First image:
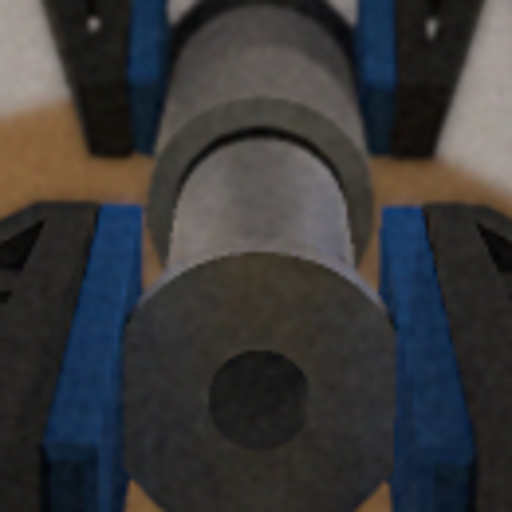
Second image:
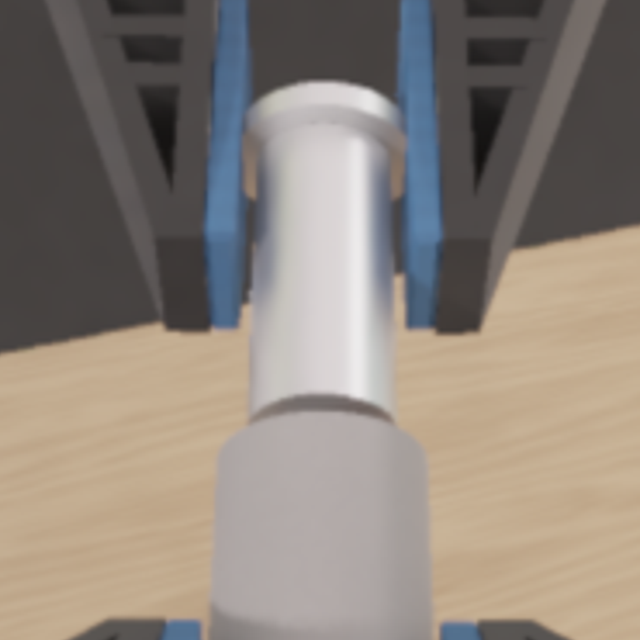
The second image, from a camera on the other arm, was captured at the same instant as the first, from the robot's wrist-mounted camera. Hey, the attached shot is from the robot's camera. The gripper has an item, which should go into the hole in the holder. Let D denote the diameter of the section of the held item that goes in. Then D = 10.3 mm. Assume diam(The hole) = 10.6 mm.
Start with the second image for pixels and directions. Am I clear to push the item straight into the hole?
Yes. It's lined up and straight, so guide it straight in.
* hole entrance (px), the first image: [260, 210]
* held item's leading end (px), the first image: [261, 223]
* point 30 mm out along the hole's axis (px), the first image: [258, 417]
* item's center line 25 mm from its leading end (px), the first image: [259, 395]
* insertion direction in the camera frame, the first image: [-0.01, -0.10, 1.00]
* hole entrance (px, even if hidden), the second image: [322, 465]
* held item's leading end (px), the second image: [322, 432]
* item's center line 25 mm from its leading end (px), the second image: [324, 150]
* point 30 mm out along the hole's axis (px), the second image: [324, 126]
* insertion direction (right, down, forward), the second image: [0.00, 0.83, -0.55]
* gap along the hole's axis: 2.5 mm
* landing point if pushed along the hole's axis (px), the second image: [321, 465]
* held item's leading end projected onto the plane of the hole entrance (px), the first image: [261, 210]
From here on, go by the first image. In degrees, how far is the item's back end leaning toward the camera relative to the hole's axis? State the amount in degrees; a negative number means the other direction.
-0.1
